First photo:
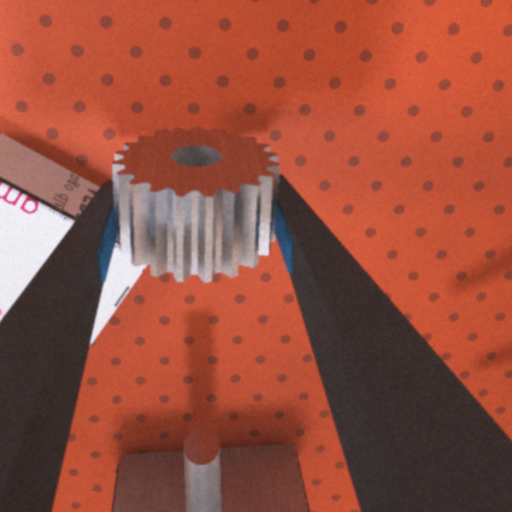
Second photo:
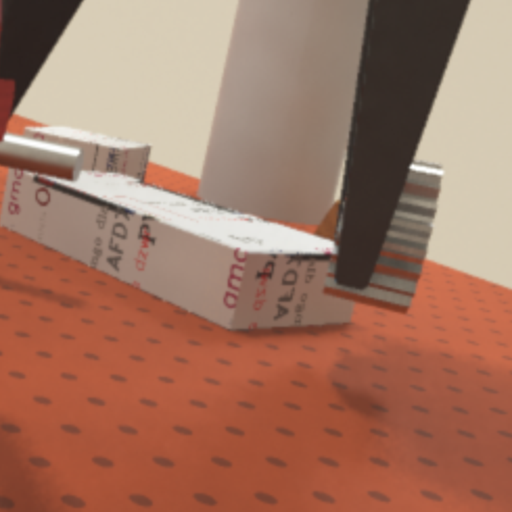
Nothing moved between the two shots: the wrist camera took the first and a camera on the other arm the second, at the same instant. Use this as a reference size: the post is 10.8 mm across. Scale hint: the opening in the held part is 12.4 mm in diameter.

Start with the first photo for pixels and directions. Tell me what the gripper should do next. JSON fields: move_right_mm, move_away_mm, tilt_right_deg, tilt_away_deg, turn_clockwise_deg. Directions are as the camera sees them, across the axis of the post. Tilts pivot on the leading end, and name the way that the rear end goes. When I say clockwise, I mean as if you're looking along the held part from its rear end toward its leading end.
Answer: {"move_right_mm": -0.5, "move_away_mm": 0.0, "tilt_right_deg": -2, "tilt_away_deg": 0, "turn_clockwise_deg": 0}
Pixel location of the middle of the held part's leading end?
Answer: x=195, y=228
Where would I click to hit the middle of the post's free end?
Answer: x=201, y=445
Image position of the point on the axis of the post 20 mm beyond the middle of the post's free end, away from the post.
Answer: x=199, y=392
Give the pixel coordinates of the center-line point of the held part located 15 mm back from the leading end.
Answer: x=196, y=174
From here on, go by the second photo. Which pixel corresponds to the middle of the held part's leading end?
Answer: x=339, y=221
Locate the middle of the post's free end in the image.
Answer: x=78, y=165
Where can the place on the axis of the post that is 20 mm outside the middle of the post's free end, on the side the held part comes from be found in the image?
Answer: x=144, y=179
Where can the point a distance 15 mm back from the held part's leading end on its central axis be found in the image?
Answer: x=400, y=234
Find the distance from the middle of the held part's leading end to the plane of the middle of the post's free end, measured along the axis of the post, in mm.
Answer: 73
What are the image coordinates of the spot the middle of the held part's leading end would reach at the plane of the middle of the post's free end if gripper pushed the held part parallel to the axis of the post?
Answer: x=78, y=165
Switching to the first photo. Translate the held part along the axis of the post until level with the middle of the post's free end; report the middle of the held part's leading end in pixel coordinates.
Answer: x=203, y=445
